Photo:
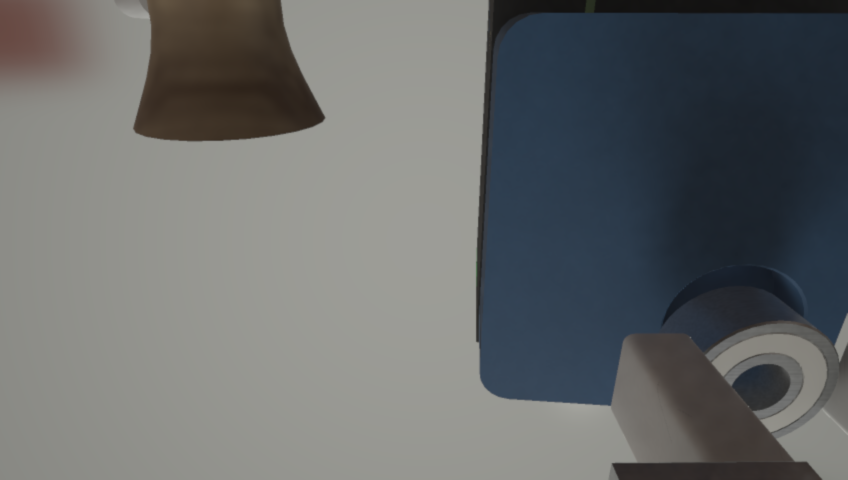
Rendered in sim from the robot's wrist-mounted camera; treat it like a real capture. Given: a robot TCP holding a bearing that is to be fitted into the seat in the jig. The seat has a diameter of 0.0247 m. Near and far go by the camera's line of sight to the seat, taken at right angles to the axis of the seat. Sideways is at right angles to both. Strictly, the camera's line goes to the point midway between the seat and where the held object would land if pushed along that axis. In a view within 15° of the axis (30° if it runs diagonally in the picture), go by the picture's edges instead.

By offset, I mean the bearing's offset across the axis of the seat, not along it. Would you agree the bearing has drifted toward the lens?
Yes
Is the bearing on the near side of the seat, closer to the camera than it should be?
Yes
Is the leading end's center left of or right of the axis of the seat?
Left
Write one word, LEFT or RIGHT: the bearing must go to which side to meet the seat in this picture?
RIGHT
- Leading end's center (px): [722, 346]
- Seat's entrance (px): [732, 325]
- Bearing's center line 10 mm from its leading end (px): [757, 384]
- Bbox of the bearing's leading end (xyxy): [652, 286, 793, 400]
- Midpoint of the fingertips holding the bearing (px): [753, 369]
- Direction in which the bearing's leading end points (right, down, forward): [-0.01, -0.40, 0.92]
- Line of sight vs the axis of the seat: 40.4°
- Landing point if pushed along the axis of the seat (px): [705, 323]
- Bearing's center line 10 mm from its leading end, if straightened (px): [749, 384]
